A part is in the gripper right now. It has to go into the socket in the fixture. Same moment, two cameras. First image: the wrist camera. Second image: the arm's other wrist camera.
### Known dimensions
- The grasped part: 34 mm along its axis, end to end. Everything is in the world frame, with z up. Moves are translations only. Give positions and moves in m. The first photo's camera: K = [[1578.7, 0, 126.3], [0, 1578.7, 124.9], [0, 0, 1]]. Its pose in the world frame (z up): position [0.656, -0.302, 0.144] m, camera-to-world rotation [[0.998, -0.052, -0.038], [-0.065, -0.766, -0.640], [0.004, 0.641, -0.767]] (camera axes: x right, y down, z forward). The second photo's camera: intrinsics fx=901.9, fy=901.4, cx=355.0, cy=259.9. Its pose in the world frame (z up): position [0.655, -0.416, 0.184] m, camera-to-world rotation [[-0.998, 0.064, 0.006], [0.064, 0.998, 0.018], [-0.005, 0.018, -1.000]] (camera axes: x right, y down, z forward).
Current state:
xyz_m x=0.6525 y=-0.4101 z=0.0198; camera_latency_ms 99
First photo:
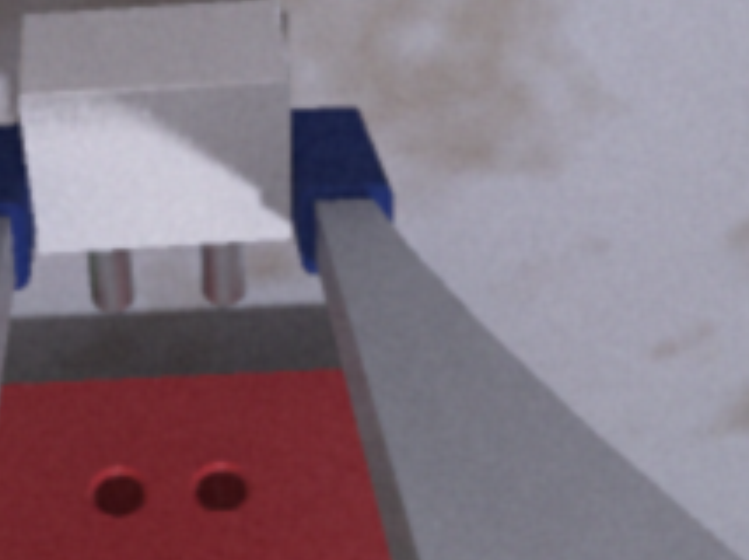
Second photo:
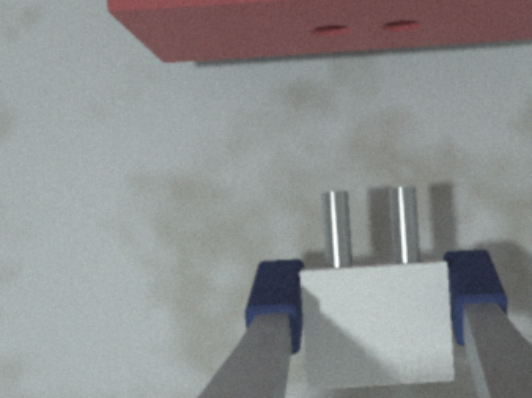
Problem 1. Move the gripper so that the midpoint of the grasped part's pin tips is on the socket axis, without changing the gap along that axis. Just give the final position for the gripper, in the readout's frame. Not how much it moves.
x=0.6512 y=-0.4101 z=0.0251
